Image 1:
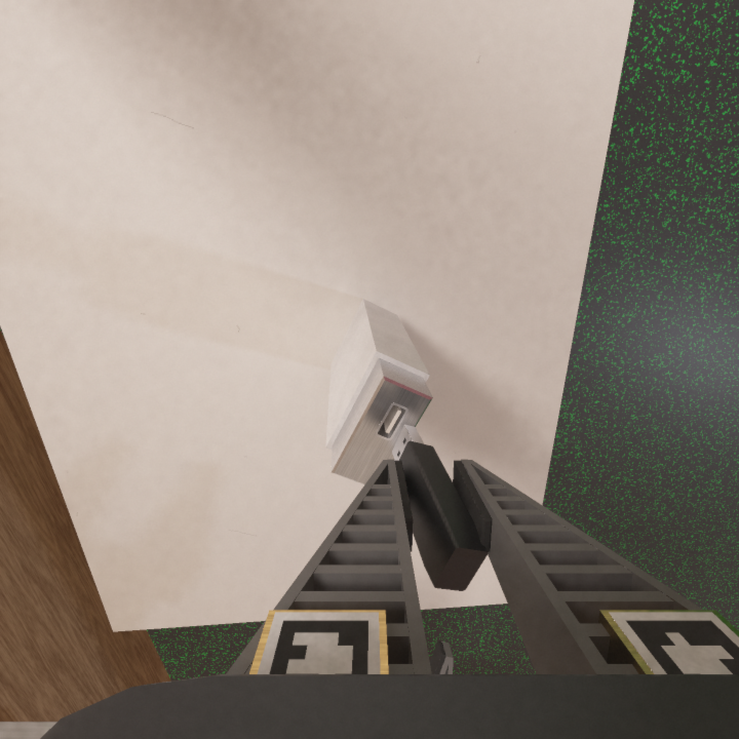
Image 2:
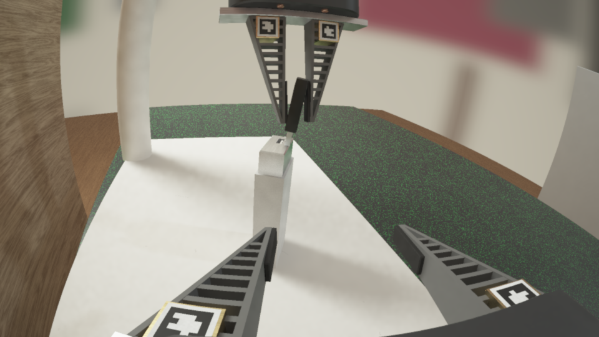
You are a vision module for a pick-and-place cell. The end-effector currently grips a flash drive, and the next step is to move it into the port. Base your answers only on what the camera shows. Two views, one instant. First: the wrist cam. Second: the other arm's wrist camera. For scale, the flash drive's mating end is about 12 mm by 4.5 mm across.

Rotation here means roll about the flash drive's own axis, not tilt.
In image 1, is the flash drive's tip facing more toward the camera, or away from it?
Away
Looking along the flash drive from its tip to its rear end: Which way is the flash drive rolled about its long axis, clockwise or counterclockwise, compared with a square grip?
Counterclockwise
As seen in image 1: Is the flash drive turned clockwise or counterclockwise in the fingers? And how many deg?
Clockwise, 21.1°
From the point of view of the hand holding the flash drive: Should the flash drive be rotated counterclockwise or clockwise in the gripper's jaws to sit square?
Counterclockwise
